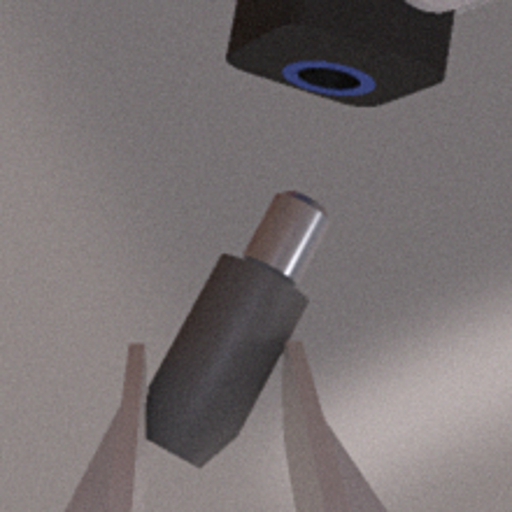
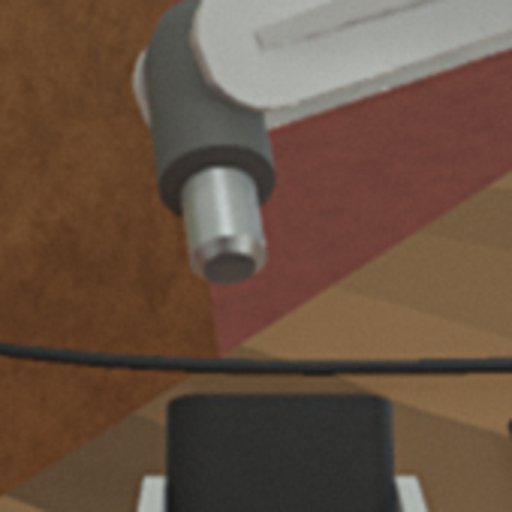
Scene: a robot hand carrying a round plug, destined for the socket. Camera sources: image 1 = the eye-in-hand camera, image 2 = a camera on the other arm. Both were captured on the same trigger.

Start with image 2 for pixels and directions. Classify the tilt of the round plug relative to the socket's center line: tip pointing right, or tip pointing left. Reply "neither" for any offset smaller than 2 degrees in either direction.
right

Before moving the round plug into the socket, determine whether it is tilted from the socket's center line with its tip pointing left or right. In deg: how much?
right, 7.0 degrees

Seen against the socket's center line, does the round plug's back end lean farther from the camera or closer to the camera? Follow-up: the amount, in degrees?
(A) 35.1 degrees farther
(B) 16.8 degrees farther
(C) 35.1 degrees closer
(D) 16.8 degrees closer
B

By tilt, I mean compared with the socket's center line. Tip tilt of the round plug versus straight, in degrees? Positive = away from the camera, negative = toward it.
-16.8°

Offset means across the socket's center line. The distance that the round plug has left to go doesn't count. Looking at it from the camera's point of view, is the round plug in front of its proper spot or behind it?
front

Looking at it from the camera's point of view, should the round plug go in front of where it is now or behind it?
behind
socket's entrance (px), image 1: (328, 78)
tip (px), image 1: (306, 201)
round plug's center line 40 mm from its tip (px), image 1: (184, 428)
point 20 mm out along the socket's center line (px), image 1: (308, 199)
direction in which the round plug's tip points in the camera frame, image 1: [0.48, -0.86, 0.17]
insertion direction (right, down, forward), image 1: [0.18, -0.97, 0.19]
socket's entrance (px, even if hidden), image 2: (243, 422)
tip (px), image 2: (229, 268)
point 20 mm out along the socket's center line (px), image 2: (243, 269)
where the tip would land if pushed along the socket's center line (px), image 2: (229, 420)
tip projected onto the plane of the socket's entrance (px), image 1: (327, 82)
